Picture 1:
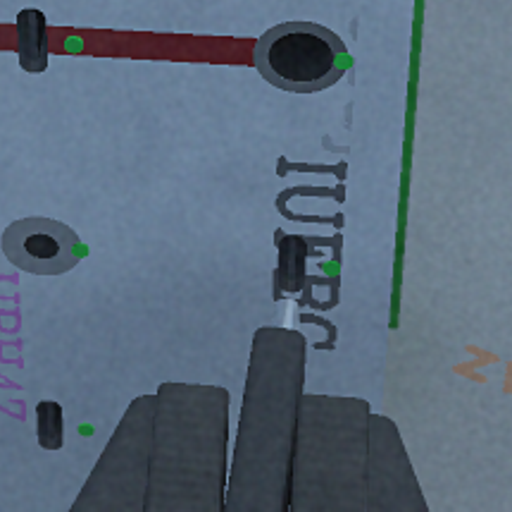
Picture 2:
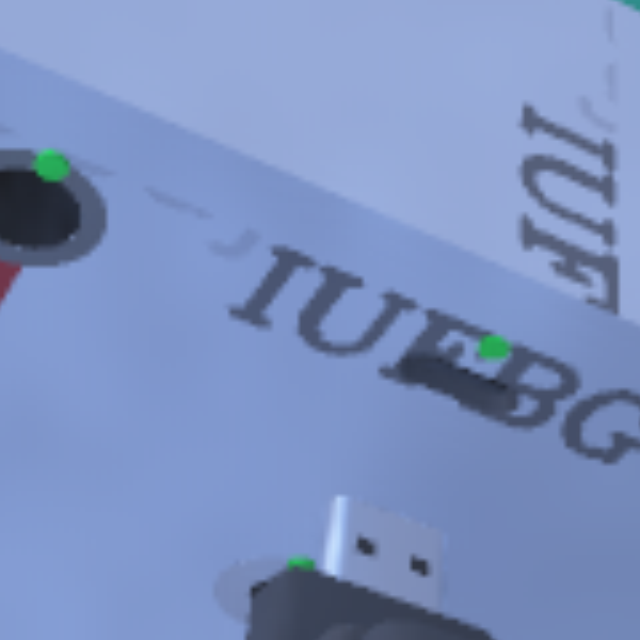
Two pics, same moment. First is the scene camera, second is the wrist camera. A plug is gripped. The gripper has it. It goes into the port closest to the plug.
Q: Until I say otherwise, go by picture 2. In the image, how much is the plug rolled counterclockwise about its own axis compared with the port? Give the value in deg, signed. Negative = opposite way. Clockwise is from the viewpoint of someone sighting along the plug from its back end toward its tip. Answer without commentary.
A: 0
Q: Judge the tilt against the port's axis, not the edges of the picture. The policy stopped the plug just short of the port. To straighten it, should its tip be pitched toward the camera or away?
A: Its tip should be pitched away from the camera.
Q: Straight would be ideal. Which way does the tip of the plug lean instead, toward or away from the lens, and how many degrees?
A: Toward the lens, 3°
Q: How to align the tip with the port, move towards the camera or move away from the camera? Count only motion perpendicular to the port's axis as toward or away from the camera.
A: Away
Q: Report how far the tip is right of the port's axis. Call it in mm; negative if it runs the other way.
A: -4.2
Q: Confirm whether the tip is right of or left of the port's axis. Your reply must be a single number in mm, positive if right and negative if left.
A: -4.2
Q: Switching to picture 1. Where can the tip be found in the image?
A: (286, 324)
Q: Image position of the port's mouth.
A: (291, 264)
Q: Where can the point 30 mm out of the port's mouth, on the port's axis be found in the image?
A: (277, 480)
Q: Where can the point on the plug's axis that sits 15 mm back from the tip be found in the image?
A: (269, 435)
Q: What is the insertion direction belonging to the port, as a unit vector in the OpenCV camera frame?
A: [0.14, -0.62, 0.77]
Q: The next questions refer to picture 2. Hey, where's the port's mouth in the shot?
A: (460, 384)
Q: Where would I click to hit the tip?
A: (387, 520)
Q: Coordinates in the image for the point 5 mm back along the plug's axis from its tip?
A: (381, 589)
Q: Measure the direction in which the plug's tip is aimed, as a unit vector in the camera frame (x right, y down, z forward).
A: [0.02, -0.83, 0.56]
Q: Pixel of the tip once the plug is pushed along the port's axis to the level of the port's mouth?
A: (397, 358)
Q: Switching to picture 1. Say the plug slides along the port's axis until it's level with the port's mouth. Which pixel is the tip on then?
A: (293, 233)
